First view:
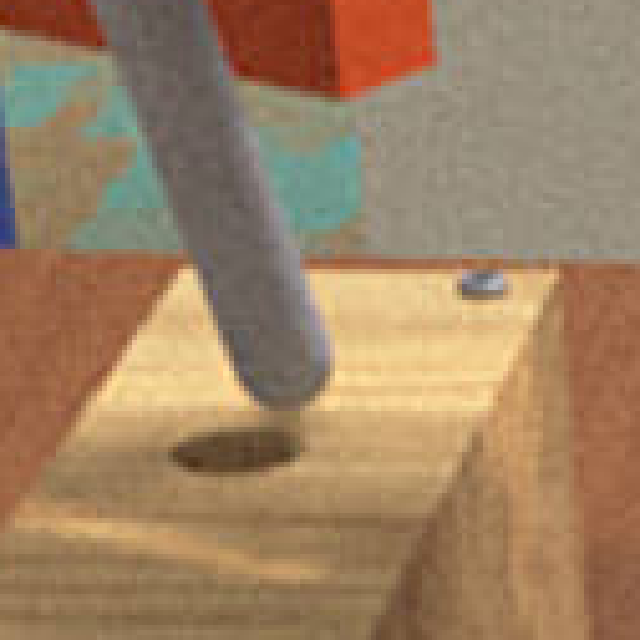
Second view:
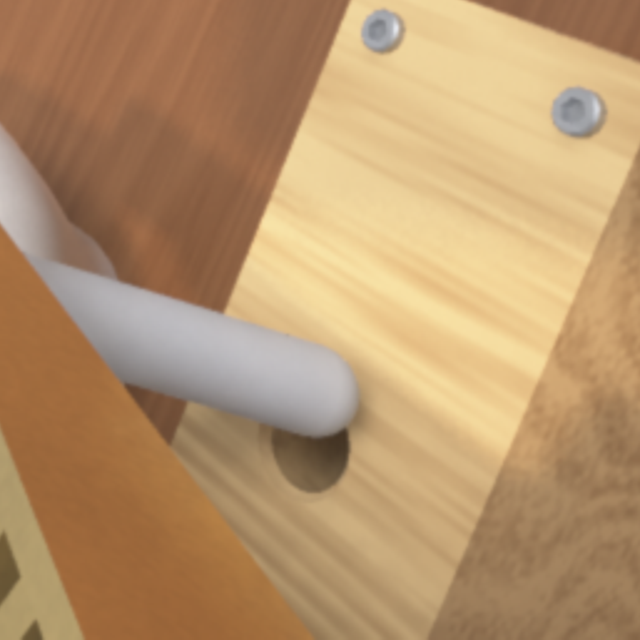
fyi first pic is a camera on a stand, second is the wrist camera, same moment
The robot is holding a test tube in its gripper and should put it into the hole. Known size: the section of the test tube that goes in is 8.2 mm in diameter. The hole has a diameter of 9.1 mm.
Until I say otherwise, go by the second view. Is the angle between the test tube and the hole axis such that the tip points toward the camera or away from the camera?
toward
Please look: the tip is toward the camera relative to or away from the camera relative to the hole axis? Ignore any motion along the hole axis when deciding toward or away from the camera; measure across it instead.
toward
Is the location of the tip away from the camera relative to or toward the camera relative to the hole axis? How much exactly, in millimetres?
toward, 6.3 mm
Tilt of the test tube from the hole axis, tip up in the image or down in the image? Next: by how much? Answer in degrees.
down, 6.6°
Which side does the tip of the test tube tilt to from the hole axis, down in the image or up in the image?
down
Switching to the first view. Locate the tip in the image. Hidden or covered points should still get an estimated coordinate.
[300, 406]
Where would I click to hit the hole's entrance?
[236, 452]
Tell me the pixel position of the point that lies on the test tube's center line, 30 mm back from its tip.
[165, 47]
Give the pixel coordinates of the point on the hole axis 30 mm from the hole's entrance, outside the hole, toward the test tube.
[196, 79]
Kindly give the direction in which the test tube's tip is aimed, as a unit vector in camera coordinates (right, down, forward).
[0.28, 0.84, 0.47]
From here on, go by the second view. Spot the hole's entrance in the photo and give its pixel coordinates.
[303, 440]
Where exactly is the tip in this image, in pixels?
[348, 400]
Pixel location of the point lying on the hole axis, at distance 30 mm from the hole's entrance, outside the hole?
[56, 403]
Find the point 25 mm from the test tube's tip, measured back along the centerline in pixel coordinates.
[105, 326]
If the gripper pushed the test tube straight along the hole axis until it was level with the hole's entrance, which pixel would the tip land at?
[360, 402]
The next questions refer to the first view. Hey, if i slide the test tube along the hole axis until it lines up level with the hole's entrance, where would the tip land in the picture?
[302, 424]
